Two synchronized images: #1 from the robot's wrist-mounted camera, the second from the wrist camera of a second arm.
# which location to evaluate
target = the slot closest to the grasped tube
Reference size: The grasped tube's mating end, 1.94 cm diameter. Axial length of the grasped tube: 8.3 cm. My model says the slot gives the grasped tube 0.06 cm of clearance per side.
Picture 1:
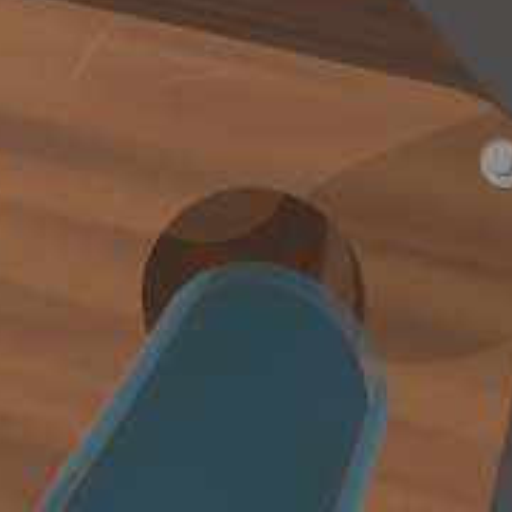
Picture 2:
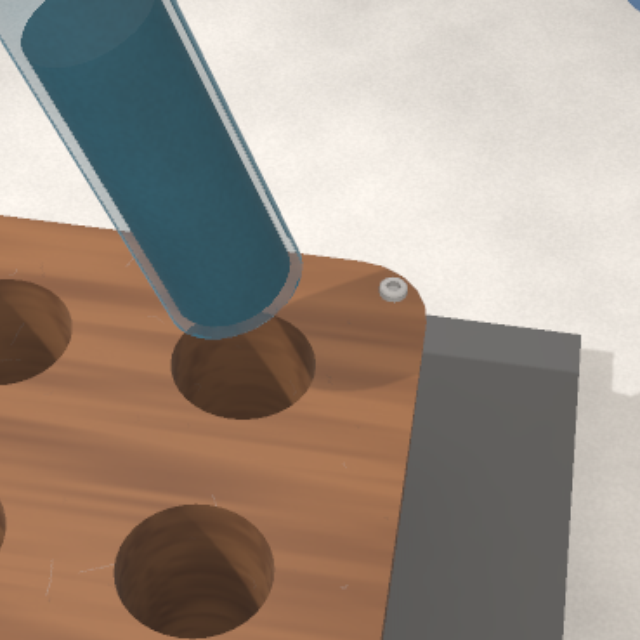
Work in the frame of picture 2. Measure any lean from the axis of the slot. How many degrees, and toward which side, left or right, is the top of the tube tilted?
21 degrees, left
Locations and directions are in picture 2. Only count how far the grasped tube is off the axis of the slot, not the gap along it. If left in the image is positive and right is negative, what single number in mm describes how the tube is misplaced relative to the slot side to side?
+0.8 mm
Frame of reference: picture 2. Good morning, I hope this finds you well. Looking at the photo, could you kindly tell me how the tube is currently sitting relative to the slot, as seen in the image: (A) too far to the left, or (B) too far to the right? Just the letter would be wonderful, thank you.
A
